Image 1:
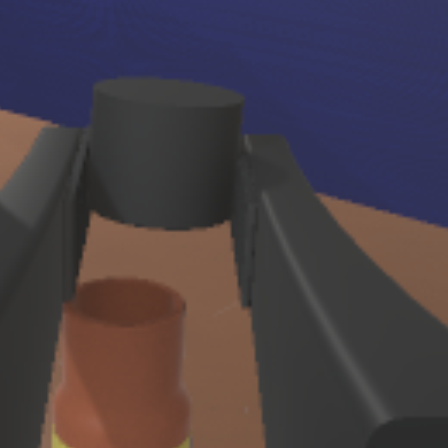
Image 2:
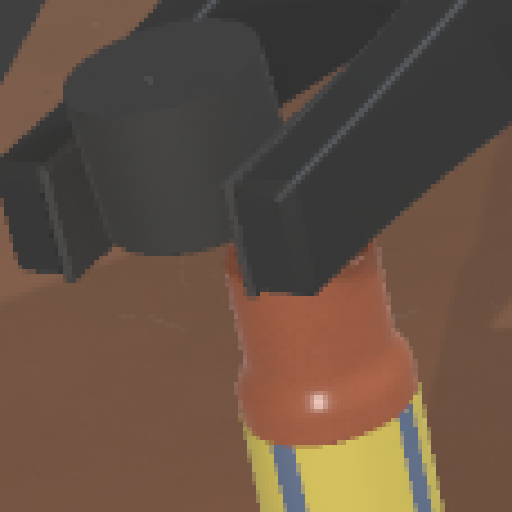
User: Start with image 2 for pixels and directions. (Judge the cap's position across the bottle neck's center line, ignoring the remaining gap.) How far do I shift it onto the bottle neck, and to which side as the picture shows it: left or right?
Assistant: 9 mm to the right
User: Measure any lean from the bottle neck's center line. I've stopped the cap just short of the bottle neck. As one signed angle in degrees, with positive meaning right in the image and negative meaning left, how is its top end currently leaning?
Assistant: -4°
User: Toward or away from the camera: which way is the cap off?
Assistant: Toward the camera
